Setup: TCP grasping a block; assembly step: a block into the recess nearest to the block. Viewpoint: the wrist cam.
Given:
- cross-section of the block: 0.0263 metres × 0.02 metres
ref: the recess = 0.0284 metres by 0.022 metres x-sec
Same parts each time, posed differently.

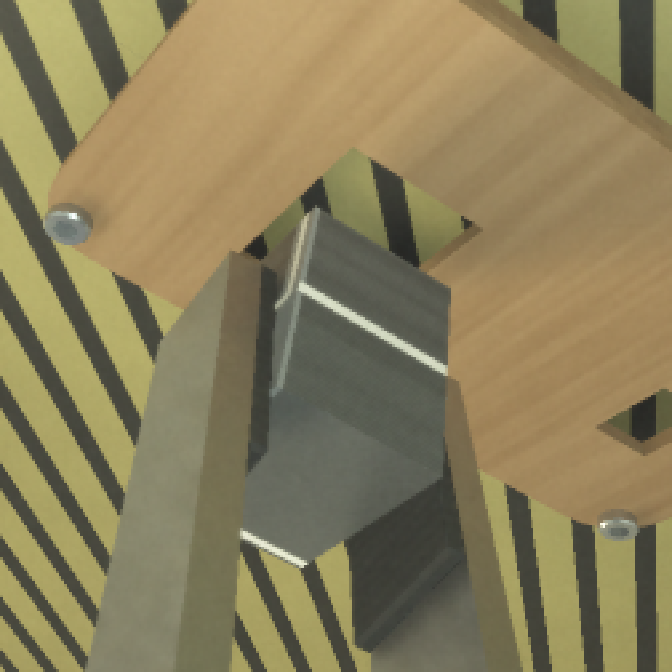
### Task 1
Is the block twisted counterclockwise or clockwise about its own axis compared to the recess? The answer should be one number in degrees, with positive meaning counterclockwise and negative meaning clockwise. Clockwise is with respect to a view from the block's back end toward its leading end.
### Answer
2
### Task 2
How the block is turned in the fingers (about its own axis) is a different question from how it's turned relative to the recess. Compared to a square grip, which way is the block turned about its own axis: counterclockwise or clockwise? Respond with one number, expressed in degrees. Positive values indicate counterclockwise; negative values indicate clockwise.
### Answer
0
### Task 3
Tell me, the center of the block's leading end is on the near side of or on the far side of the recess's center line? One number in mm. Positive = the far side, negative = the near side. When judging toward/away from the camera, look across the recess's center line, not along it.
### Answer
-2
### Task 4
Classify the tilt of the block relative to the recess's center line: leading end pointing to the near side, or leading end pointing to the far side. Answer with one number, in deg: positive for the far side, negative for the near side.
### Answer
1
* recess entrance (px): (354, 244)
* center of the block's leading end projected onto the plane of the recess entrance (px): (332, 232)
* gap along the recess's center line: 12 mm

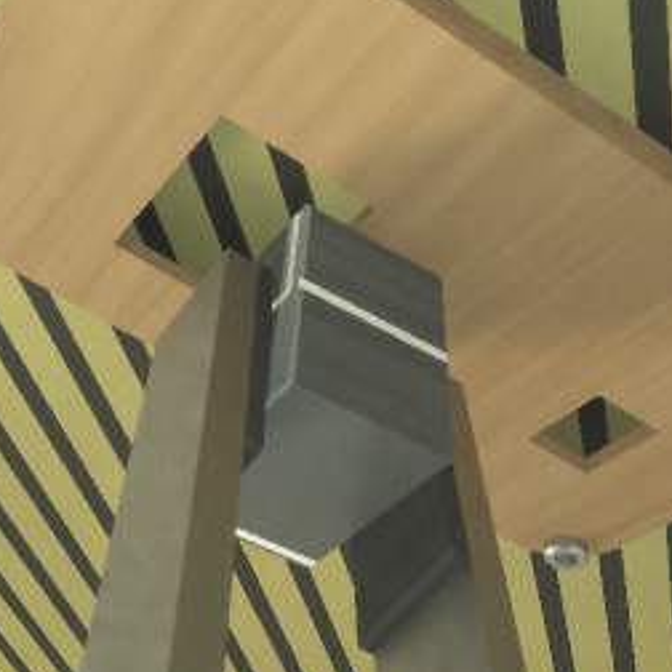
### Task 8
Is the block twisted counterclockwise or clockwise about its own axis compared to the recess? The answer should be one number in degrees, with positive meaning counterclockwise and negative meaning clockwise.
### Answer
0
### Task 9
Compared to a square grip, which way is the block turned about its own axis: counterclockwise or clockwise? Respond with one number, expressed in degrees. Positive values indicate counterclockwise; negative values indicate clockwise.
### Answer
0
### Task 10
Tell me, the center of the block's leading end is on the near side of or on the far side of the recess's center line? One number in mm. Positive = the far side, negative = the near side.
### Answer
7
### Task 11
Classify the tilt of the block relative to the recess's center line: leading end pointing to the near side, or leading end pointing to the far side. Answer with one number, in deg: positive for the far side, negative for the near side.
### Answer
2
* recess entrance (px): (239, 227)
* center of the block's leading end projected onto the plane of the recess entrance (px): (317, 283)
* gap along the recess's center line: 3 mm

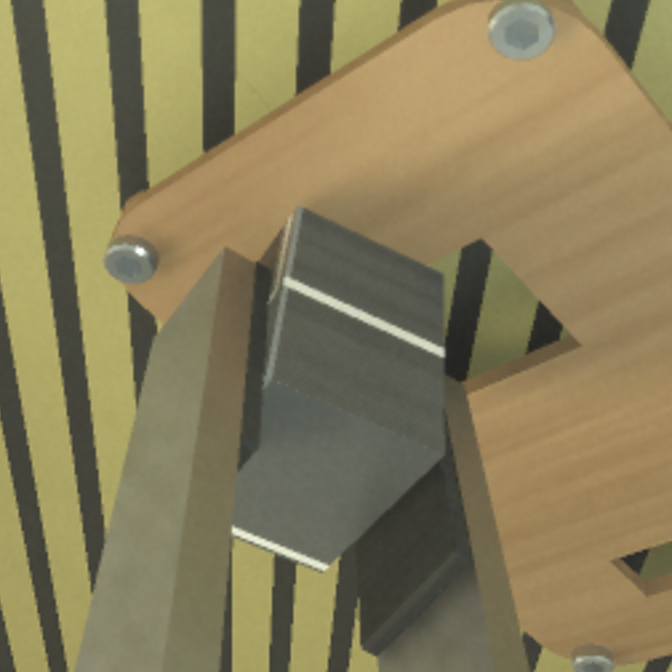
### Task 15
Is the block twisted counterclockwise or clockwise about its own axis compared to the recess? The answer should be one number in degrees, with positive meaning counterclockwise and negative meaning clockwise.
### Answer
23
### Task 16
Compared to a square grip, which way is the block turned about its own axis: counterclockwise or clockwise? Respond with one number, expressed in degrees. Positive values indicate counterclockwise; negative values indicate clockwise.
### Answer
7
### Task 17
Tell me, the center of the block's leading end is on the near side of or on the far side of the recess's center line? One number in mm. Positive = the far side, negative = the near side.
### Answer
-4
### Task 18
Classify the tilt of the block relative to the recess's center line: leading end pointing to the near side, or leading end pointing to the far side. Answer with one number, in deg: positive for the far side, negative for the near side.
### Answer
0
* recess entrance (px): (438, 337)
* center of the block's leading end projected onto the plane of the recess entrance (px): (321, 303)
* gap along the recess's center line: 0 mm

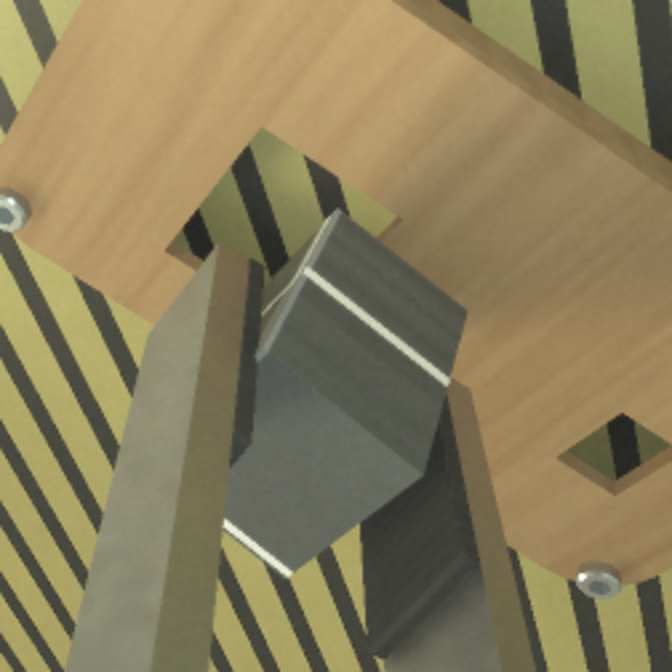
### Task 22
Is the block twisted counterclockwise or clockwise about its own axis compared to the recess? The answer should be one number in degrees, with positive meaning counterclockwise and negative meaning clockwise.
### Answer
0
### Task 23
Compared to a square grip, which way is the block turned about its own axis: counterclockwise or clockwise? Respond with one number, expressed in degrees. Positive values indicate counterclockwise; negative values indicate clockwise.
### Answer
2
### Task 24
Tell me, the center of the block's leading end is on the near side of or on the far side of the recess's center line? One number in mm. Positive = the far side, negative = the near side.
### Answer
1
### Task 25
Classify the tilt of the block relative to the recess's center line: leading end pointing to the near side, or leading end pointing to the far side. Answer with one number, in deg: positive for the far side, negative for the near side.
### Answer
3
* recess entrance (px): (277, 236)
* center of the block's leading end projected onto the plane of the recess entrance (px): (356, 267)
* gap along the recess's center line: 9 mm

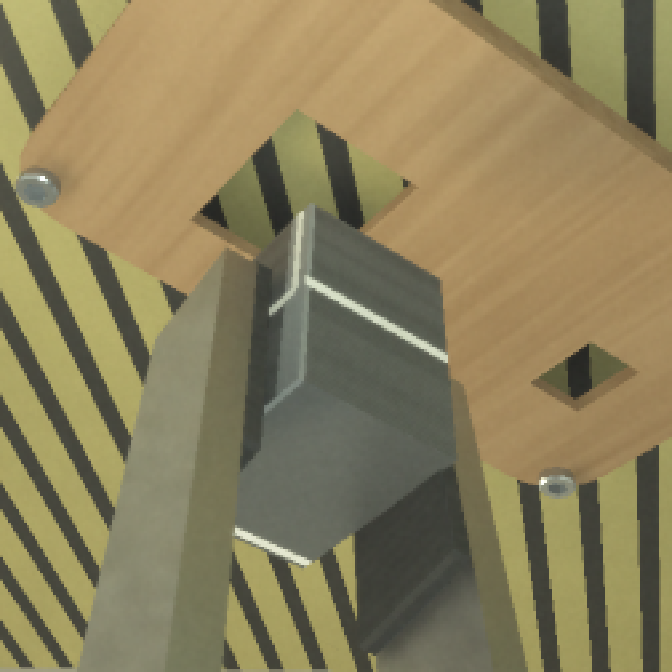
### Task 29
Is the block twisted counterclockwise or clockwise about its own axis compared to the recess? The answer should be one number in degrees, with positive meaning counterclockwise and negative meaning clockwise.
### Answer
-1
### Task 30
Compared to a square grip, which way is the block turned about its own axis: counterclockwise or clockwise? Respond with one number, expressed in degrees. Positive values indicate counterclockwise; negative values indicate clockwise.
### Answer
-3
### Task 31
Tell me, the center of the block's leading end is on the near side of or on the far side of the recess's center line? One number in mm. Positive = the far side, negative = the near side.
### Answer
-6
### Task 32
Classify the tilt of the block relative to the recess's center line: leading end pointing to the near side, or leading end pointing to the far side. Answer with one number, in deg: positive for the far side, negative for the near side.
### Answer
1
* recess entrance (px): (301, 204)
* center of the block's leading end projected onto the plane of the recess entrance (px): (328, 179)
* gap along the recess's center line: 23 mm

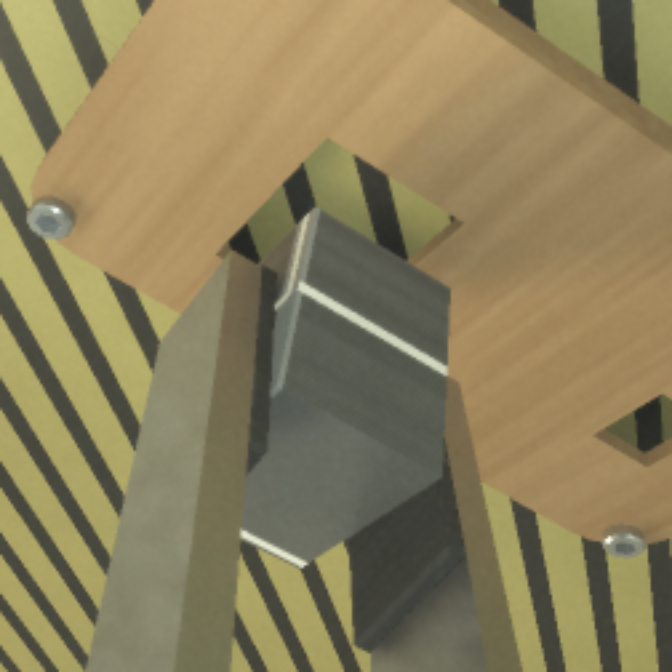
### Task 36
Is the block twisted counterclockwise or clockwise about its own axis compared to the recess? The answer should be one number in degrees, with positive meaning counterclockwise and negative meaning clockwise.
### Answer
0
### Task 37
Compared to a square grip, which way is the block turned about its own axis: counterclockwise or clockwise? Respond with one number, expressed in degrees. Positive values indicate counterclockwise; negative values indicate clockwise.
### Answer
0
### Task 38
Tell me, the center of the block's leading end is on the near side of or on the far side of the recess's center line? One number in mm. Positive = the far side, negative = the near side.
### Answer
0
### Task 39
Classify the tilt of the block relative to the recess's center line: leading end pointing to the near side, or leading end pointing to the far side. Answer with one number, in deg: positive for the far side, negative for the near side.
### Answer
0
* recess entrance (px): (334, 239)
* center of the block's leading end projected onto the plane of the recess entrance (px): (334, 239)
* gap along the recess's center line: 11 mm

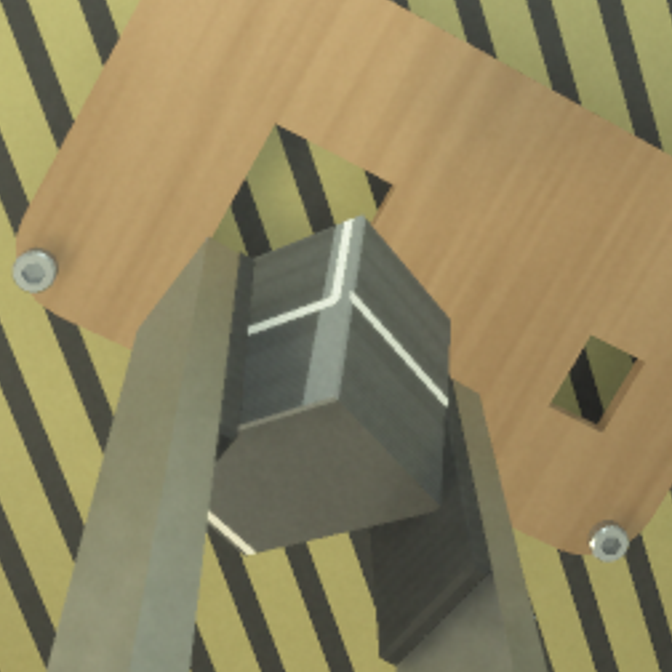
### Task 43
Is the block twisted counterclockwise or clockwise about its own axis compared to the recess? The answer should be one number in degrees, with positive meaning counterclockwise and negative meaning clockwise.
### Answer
-27
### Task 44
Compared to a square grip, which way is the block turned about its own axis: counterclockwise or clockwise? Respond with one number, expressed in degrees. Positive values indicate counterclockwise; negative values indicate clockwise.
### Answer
-21
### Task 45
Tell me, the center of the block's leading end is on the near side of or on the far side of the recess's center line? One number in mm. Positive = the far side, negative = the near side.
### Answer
-2
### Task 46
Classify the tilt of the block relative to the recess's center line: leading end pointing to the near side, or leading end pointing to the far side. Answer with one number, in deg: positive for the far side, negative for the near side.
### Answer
-23
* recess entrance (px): (293, 232)
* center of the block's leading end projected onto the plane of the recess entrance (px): (303, 217)
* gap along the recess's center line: 31 mm

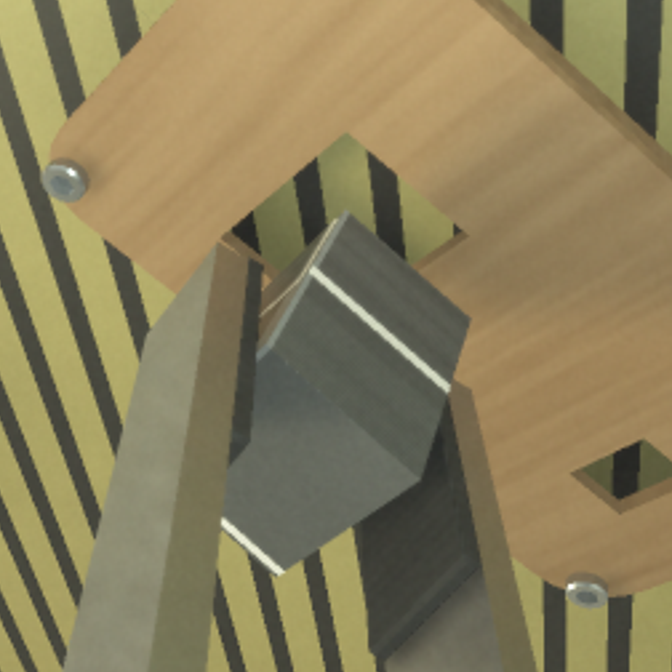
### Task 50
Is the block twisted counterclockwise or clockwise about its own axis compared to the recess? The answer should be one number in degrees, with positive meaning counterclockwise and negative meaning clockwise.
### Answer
5
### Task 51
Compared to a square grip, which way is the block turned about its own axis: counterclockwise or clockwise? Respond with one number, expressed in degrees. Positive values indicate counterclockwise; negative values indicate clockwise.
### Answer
0
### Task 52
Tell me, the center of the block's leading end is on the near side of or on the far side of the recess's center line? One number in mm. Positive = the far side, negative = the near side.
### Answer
1
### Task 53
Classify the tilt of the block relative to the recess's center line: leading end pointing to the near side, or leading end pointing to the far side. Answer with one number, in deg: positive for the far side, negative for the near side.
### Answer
4
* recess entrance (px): (339, 237)
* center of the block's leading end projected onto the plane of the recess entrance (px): (363, 252)
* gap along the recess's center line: 12 mm
